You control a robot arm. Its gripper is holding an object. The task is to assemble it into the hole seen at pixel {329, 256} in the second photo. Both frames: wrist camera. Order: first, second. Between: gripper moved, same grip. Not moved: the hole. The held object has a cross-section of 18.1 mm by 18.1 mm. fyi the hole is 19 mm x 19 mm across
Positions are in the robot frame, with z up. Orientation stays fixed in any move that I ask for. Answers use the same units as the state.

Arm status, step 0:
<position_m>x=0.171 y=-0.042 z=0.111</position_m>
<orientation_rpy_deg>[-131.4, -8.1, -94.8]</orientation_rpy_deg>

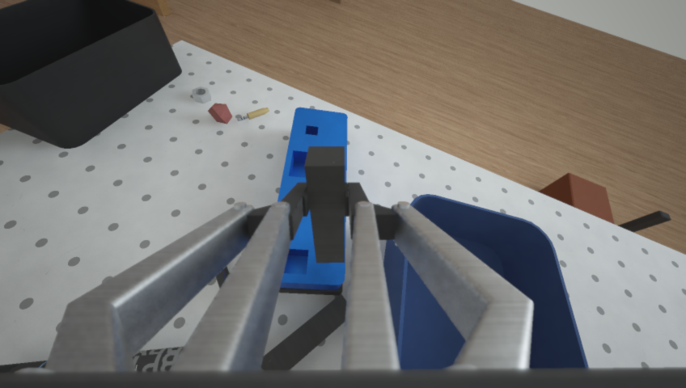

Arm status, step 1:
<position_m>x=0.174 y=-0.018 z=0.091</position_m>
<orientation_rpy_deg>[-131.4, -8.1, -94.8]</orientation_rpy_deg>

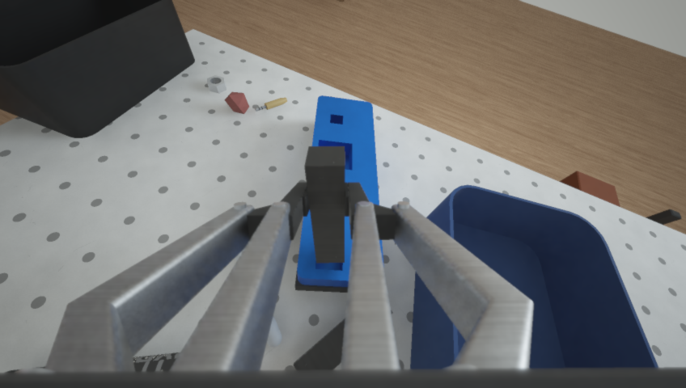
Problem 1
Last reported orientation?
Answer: [-131.4, -8.1, -94.8]
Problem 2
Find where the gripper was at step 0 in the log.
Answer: x=0.171 y=-0.042 z=0.111
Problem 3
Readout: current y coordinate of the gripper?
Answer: -0.018
